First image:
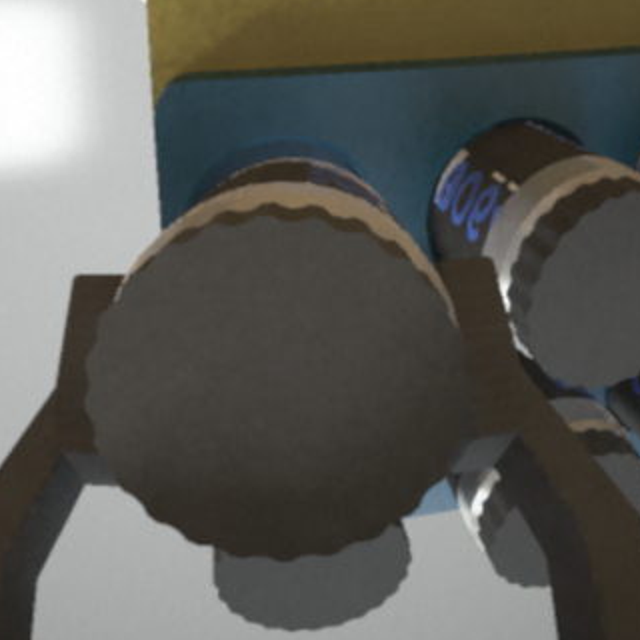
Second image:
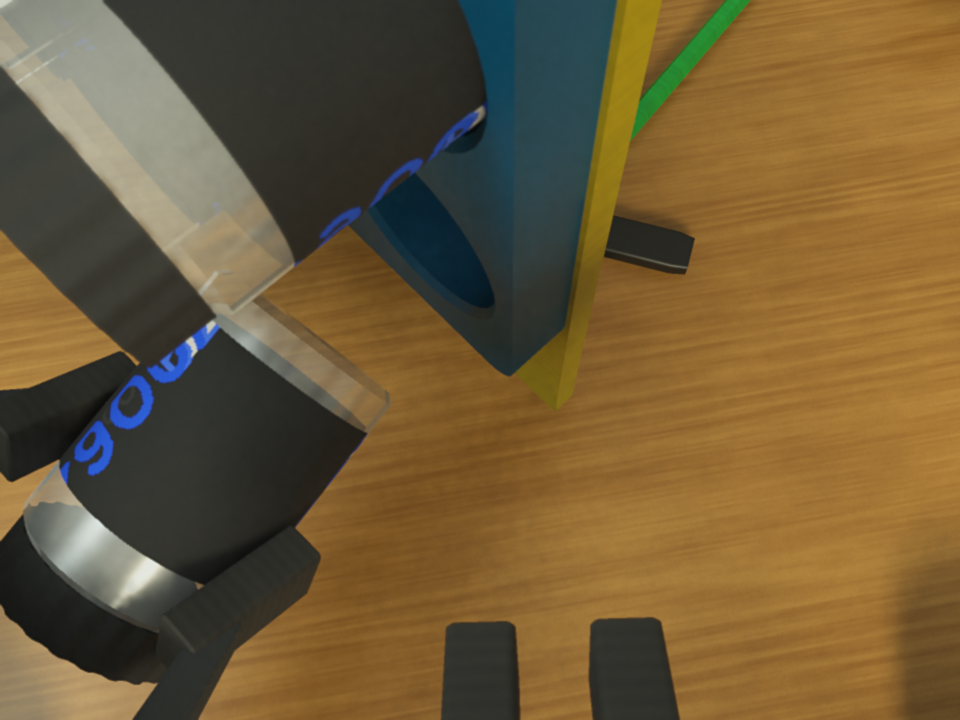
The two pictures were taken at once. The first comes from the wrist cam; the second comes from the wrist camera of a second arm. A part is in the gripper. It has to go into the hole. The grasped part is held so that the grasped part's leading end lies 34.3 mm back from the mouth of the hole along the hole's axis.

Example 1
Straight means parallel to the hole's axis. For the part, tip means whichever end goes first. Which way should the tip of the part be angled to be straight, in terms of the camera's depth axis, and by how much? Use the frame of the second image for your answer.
Away from the camera, 6°
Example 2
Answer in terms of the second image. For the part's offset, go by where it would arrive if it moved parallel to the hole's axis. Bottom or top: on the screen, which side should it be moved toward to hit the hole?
top
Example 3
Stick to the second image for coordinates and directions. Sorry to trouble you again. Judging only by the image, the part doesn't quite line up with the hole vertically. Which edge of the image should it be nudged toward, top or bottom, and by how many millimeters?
Top, 3.6 mm
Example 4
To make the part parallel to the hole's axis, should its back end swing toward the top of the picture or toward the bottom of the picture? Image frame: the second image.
up
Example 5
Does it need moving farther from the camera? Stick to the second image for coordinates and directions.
No.
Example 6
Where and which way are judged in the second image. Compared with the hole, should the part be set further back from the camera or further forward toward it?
Further forward
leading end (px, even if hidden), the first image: [293, 266]
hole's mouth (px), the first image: [284, 234]
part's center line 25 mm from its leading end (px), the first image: [289, 294]
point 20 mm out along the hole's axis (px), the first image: [293, 261]
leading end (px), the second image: [311, 332]
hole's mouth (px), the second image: [414, 228]
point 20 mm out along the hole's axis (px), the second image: [350, 280]
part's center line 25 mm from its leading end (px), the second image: [243, 417]
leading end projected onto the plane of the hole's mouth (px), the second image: [420, 242]
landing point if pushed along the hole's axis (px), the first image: [278, 218]
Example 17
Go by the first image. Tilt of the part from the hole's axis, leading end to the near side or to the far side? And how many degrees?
far side, 12 degrees
